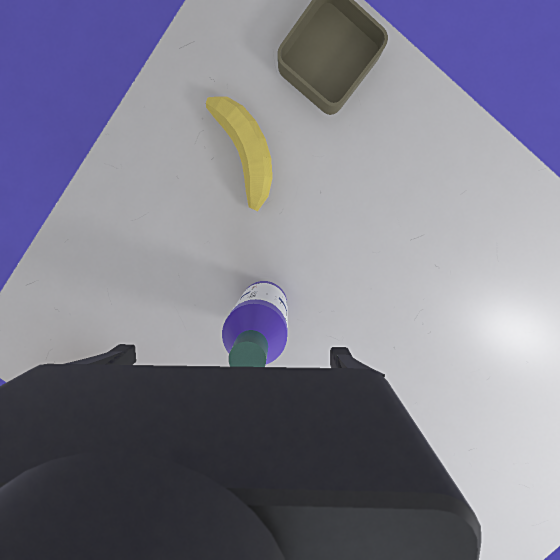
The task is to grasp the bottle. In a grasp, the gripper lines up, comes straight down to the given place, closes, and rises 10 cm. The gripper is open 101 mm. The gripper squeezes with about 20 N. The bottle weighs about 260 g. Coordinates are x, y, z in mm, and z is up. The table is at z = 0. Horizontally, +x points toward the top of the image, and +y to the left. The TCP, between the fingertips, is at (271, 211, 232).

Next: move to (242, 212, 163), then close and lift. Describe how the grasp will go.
It's held firmly, and lifts cleanly.

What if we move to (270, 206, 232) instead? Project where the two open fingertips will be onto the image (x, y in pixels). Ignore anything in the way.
(146, 354) and (340, 357)

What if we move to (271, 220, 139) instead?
(180, 307) and (303, 309)

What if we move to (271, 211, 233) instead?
(134, 354) and (330, 357)

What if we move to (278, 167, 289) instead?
(182, 403) and (493, 409)

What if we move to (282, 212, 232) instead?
(134, 332) and (330, 334)

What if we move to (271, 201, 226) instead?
(160, 349) and (348, 352)

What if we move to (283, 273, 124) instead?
(125, 289) and (241, 290)

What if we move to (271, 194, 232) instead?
(169, 353) and (364, 356)
